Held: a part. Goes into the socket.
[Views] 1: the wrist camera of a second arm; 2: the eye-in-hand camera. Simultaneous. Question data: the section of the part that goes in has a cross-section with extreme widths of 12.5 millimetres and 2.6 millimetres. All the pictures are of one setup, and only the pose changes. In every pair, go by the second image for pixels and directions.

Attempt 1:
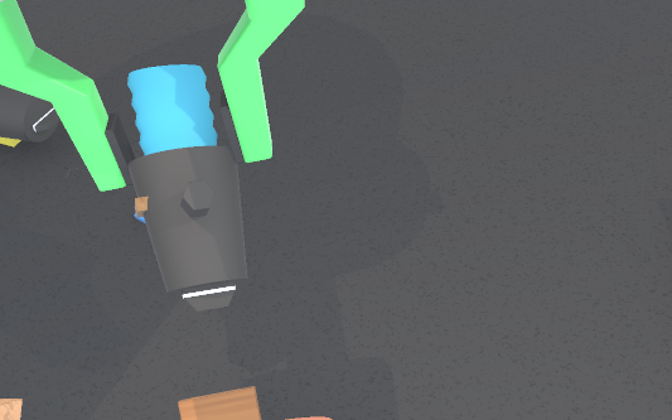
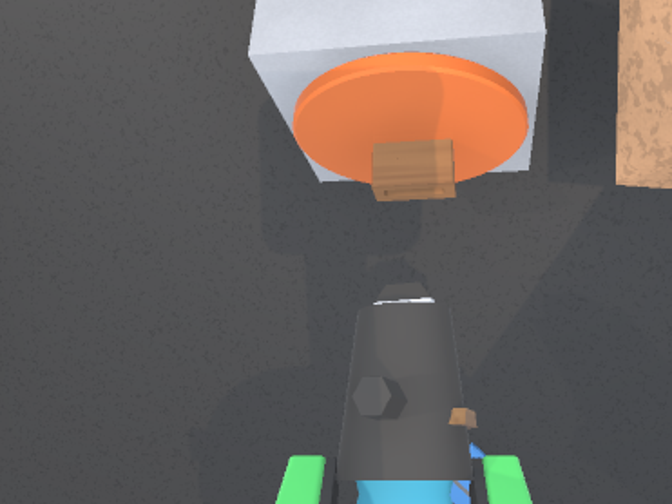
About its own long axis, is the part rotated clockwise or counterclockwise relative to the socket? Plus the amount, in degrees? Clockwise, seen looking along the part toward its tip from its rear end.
10° counterclockwise

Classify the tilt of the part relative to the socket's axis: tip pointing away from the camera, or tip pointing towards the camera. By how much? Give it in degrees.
0°
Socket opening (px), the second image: [414, 192]
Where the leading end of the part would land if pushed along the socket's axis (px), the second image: [403, 196]

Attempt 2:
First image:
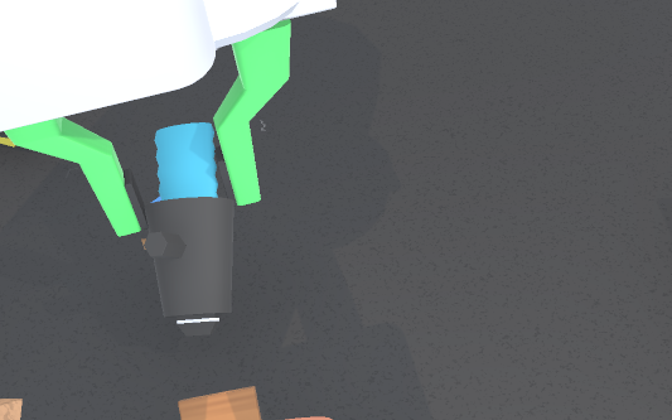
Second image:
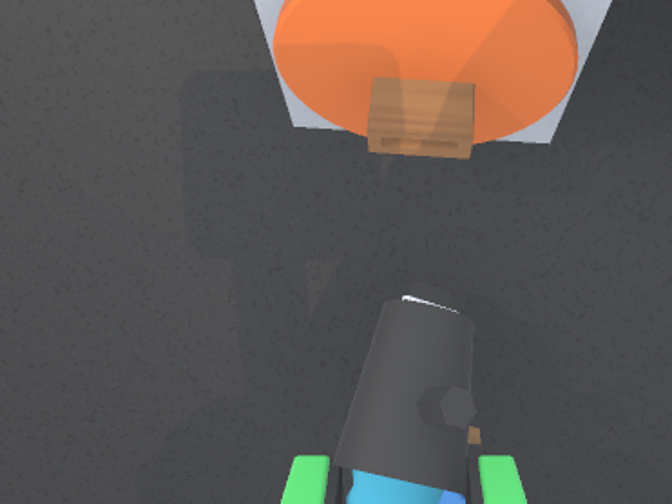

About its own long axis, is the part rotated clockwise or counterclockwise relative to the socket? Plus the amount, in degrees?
26° clockwise

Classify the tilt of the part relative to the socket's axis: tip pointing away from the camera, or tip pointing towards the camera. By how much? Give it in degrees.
0°
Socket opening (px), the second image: [419, 144]
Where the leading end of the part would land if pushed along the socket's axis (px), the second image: [437, 219]

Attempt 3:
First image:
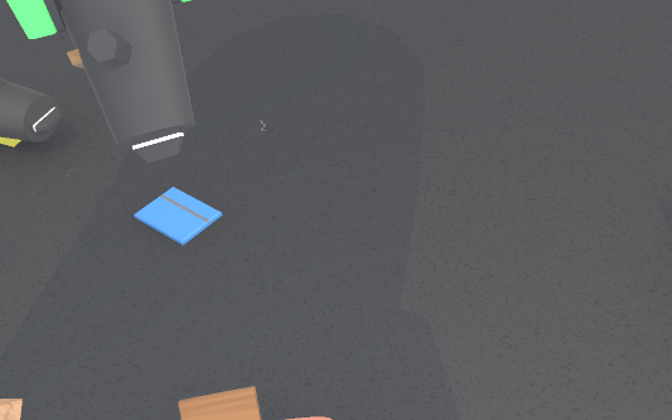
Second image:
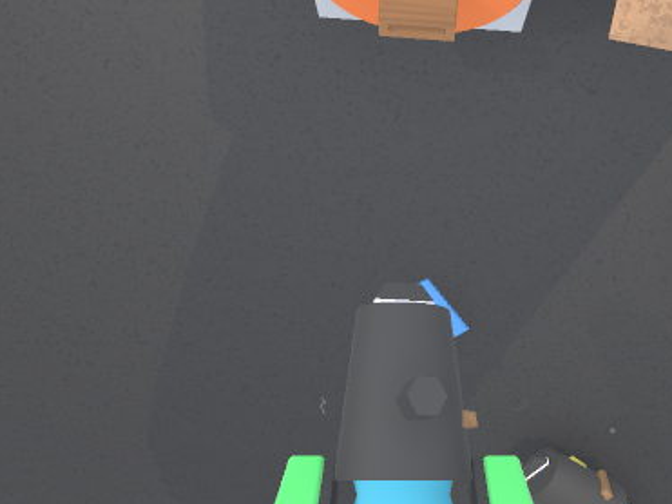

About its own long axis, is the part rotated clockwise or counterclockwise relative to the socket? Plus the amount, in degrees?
13° clockwise

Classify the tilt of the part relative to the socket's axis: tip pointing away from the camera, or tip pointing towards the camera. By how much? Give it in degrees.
10° away
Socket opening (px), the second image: [416, 29]
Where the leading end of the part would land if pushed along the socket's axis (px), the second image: [425, 40]

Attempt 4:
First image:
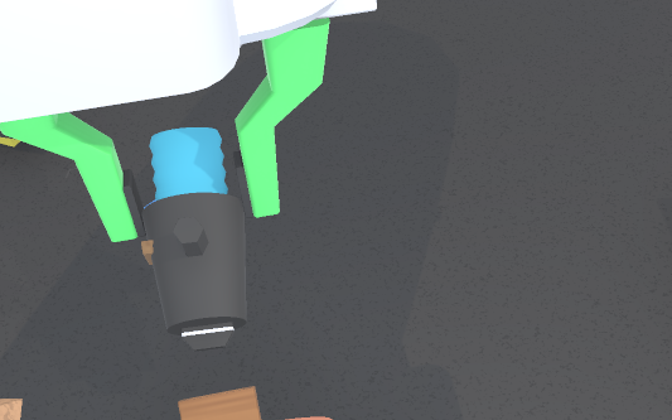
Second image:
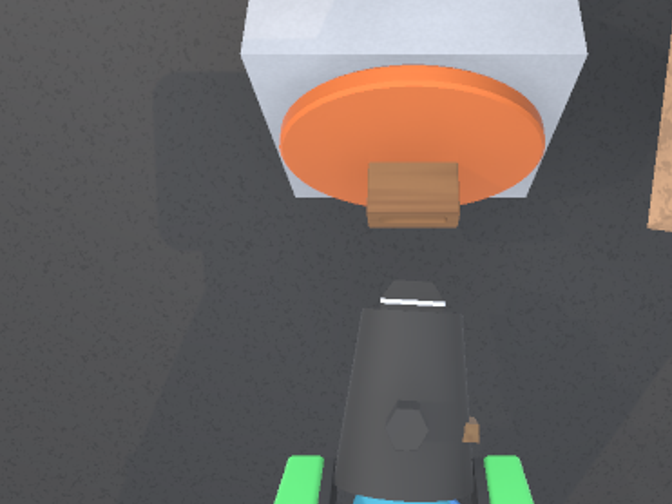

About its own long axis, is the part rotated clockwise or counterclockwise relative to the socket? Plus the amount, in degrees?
0°

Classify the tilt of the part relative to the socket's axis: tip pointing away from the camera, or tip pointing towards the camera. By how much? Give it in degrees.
14° towards
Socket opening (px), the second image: [413, 219]
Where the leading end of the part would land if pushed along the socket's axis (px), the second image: [413, 228]
